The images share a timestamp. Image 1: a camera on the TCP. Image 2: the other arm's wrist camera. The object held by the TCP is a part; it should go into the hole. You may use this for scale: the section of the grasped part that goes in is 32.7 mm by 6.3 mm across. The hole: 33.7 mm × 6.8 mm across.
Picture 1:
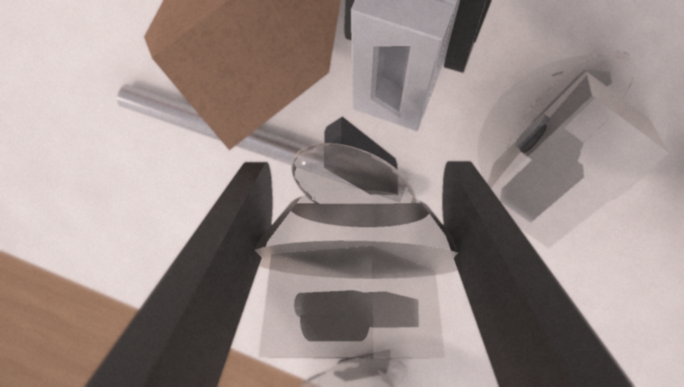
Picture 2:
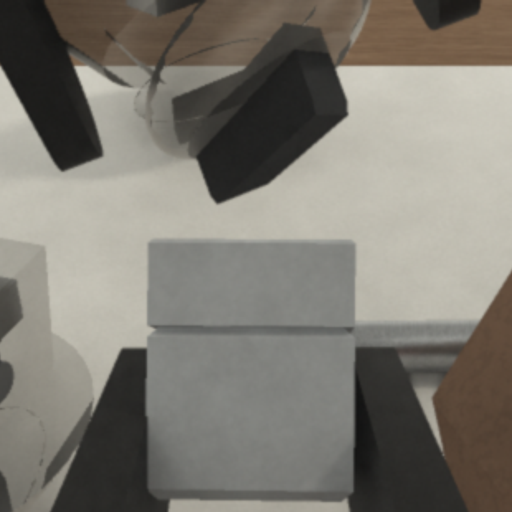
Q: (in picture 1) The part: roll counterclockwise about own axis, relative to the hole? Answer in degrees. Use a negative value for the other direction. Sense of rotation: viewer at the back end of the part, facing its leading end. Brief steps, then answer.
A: Across its leading end, its midline runs from (349, 142) to (371, 139)
Matched to the hole, that would run from (347, 141) to (372, 141)
So it's rolled about 25° counterclockwise
Final answer: 25
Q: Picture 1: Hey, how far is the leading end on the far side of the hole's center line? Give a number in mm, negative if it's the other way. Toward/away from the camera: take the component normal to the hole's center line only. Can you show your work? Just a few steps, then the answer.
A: Picture 1: leading end at (360, 141), hole at (389, 81)
Picture 2: leading end at (283, 158), hole at (261, 266)
Let g be the gap along the axis, d the offset away from picture 1's camera, and s the offset to the right in picture 1
s ≈ -1.1 mm
In picture 1 it looks 15.7 mm out along the axis: 0.9 g + 0.44 d = 15.7
In picture 2 it looks 12.7 mm out along the axis: 0.99 g - 0.11 d - 0.02 s = 12.7
Solving: g = 13.7 mm, d = 7.7 mm
Final answer: 7.7
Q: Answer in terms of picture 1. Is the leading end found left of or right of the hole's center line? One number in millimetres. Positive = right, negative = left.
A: -1.1
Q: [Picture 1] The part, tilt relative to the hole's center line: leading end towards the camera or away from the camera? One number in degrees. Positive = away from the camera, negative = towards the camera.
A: 2
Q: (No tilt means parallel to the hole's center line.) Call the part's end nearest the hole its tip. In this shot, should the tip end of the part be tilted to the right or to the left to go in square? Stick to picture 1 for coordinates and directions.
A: It should be tilted to the right.
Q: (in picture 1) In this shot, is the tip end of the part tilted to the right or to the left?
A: It's tilted to the left.
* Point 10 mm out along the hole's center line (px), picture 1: (374, 118)
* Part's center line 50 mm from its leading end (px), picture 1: (361, 355)
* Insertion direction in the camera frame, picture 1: [0.36, -0.90, 0.25]
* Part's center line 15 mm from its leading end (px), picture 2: (239, 39)
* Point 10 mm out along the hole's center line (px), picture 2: (262, 176)
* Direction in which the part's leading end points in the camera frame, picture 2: [0.34, 0.94, -0.02]
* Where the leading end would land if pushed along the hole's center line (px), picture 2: (282, 273)
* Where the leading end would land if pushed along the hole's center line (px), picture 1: (379, 93)
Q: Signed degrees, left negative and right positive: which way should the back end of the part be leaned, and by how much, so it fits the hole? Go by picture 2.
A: +21°
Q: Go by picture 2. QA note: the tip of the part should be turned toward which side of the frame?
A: Left
